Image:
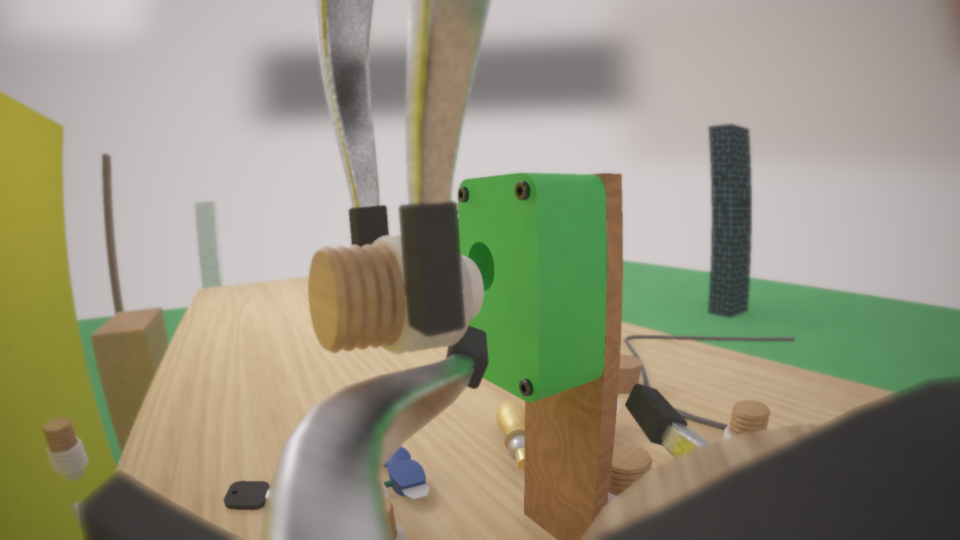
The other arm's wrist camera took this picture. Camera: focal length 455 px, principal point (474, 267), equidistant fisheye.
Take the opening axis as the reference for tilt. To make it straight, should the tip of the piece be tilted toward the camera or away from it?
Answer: The tip should be tilted 5° toward the camera.
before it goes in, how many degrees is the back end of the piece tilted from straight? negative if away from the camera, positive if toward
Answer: +5°
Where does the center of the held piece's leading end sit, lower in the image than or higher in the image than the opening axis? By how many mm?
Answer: Lower, 5.7 mm
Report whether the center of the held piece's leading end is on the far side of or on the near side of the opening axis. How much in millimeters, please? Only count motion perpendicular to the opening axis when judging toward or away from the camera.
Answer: Near side, 33.7 mm
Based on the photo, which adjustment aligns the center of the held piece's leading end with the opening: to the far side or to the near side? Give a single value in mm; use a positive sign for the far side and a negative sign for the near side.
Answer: 33.7
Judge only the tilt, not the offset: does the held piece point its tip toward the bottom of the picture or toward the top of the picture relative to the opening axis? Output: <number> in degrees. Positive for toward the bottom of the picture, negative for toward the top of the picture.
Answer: 3
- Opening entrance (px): (480, 266)
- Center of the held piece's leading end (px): (464, 288)
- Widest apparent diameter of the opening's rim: 50 px
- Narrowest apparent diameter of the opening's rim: 26 px
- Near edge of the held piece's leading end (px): (483, 286)
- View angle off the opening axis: 58°
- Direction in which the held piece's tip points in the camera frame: [0.81, -0.04, 0.59]
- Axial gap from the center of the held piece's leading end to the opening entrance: 26.3 mm
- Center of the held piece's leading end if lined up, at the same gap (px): (410, 275)
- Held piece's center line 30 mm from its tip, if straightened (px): (348, 305)
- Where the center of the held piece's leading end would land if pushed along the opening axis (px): (545, 276)
